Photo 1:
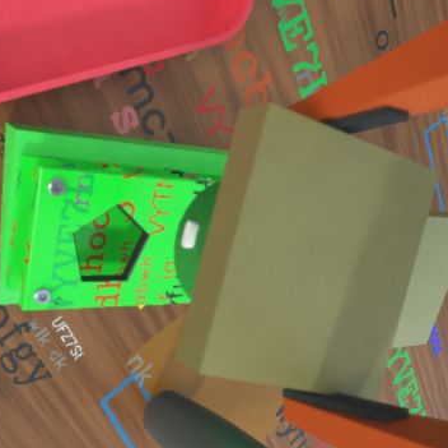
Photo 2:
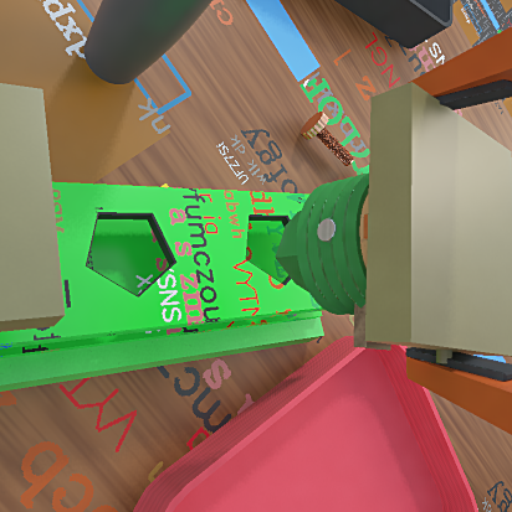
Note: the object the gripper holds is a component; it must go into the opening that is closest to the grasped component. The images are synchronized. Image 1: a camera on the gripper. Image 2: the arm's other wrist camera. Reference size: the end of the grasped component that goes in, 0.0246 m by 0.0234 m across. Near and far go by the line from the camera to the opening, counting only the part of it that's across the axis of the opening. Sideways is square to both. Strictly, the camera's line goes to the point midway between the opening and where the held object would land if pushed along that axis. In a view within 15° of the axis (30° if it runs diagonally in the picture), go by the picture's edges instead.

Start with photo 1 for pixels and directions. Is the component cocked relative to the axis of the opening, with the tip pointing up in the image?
no
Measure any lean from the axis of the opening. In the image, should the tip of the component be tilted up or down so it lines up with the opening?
up
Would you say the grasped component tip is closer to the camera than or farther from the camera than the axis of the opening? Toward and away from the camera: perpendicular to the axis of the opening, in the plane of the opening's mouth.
farther
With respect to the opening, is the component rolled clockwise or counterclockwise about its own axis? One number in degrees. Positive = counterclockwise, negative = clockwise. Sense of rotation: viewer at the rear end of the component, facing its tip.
-10.6
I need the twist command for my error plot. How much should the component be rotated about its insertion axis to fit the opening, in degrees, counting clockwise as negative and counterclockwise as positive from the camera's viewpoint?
10.6°
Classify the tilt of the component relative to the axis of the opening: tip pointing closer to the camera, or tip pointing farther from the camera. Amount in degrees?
farther, 13.2°
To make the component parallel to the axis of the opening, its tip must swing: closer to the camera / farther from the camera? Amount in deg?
closer, 13.2°
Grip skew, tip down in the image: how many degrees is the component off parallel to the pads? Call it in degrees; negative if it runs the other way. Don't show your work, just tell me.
-7.5
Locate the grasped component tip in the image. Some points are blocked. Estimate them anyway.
(201, 241)
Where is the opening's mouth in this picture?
(110, 247)
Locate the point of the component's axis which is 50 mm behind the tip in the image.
(311, 262)
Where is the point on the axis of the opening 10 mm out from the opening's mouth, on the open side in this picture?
(124, 258)
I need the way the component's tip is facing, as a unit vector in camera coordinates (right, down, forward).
[-0.37, -0.13, 0.92]
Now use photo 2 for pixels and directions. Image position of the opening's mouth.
(276, 245)
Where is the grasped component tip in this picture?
(296, 253)
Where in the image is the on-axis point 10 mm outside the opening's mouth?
(291, 236)
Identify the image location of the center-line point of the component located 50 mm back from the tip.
(448, 232)
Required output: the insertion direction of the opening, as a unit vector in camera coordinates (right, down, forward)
[-0.53, 0.36, 0.77]
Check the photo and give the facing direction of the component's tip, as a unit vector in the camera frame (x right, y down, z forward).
[-0.67, 0.13, 0.73]
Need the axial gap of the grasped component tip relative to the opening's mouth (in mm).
28.5 mm
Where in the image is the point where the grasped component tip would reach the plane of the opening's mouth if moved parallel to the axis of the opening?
(249, 280)
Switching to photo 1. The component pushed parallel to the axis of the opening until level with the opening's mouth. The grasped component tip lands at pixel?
(154, 214)
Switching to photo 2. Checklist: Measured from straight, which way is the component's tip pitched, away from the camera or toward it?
The tip is pitched 2.1° toward the camera.
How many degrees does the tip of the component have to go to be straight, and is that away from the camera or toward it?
2.1°, away from the camera
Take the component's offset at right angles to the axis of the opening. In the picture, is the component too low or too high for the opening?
It's too low in the picture.
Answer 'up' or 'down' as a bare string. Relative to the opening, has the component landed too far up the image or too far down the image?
down
